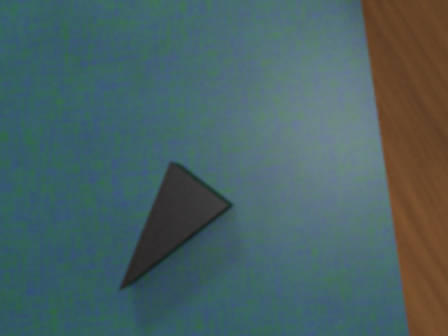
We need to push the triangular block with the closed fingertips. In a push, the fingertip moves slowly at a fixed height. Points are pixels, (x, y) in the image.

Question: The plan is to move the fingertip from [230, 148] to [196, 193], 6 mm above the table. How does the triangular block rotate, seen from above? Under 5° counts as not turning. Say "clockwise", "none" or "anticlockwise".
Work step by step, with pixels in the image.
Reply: In the image, it goes mostly down.
The center of mass is at [177, 217].
The push's line passes through the center of mass.
Pushing down, through the center of mass, slides it with almost no turn.
Answer: none
